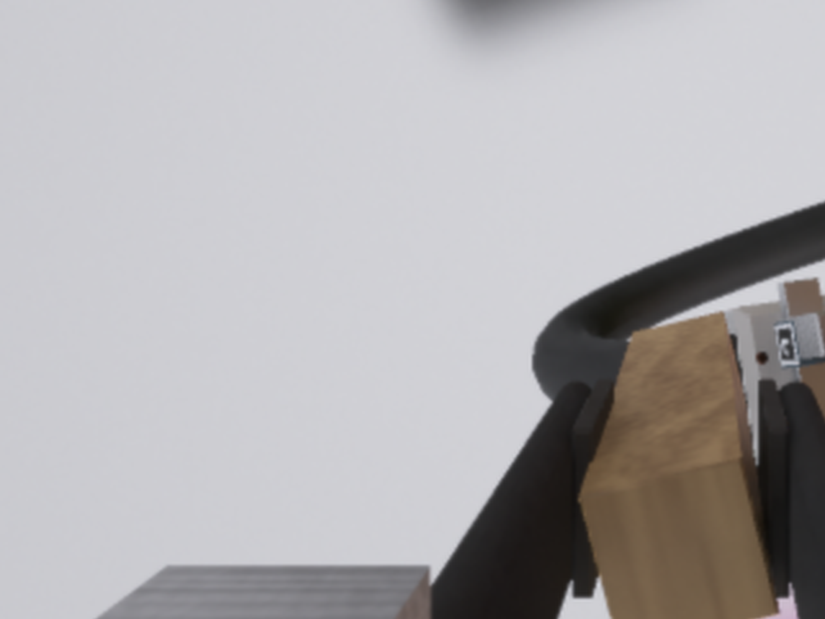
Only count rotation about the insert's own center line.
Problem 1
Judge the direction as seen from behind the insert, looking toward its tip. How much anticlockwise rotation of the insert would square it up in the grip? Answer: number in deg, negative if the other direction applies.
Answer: -14

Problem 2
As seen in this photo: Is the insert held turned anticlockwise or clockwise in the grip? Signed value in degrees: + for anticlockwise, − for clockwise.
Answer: +14

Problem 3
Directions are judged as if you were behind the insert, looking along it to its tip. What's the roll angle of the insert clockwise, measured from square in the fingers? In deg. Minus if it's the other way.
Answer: -14
